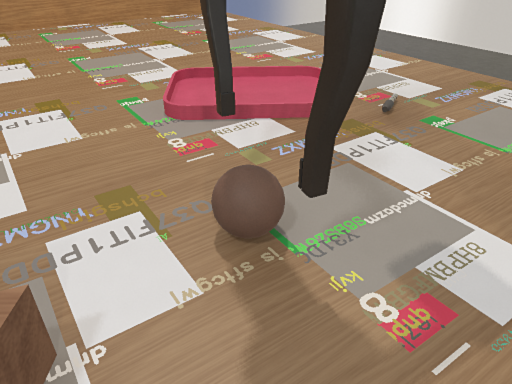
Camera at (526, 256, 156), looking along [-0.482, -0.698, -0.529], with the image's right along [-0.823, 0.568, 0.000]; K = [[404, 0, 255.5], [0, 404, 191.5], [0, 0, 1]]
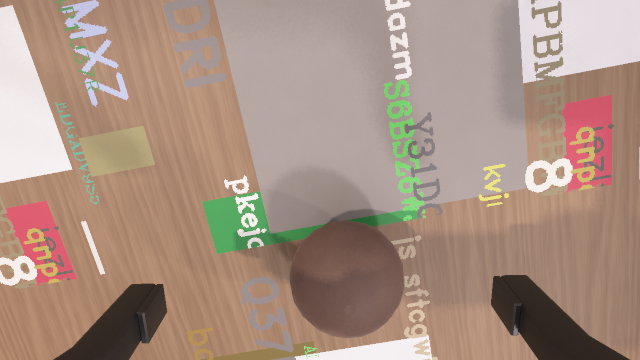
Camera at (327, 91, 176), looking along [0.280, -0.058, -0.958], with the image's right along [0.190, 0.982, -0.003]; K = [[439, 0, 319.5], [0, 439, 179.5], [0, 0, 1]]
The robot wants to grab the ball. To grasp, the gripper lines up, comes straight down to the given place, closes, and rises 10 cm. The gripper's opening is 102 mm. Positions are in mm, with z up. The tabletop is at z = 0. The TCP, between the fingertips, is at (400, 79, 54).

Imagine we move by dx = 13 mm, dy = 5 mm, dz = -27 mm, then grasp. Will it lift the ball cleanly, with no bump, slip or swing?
Yes

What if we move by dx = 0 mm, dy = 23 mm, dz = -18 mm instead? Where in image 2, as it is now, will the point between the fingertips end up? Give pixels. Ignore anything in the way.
(392, 255)

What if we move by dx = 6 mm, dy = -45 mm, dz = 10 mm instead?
(185, 354)
